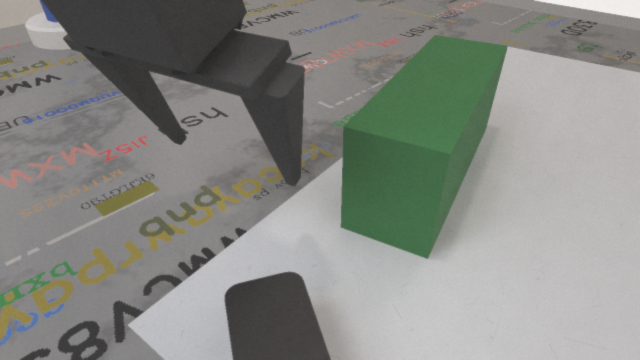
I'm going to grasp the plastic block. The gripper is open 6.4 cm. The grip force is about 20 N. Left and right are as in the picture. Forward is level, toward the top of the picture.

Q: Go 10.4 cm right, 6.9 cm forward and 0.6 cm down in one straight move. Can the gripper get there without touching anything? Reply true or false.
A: false
